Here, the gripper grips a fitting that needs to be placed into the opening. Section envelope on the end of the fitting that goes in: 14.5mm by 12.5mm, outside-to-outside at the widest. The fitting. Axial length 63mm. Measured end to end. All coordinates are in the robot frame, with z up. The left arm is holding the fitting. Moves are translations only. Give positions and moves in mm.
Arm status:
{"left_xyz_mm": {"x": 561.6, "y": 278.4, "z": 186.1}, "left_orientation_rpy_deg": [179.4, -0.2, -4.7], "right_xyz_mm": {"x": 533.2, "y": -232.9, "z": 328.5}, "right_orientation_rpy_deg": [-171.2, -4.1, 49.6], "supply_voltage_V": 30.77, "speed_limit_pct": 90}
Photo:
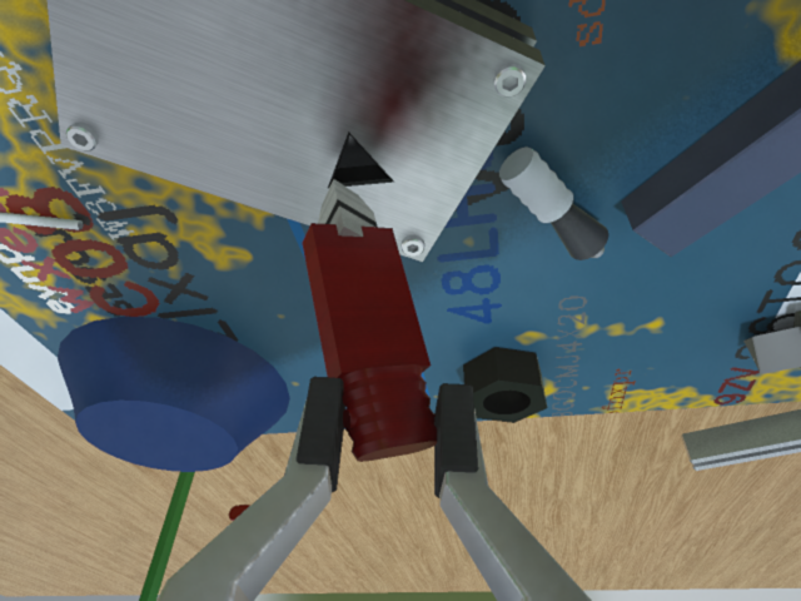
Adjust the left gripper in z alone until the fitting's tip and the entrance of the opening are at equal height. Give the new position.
{"x": 561.6, "y": 278.4, "z": 176.7}

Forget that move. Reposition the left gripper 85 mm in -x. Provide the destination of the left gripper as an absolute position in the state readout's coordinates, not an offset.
{"x": 476.6, "y": 278.4, "z": 186.1}
